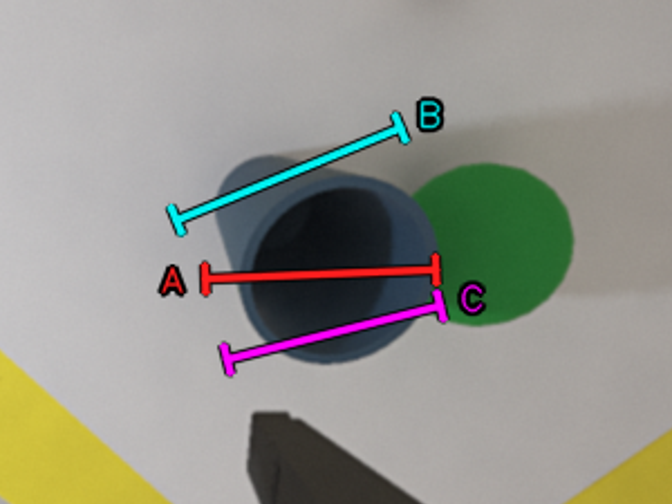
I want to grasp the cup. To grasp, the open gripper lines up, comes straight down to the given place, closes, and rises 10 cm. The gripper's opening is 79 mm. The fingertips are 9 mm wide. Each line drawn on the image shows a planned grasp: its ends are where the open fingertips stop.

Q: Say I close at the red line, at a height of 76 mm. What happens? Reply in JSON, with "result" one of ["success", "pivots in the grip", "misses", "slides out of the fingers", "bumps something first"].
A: {"result": "success"}
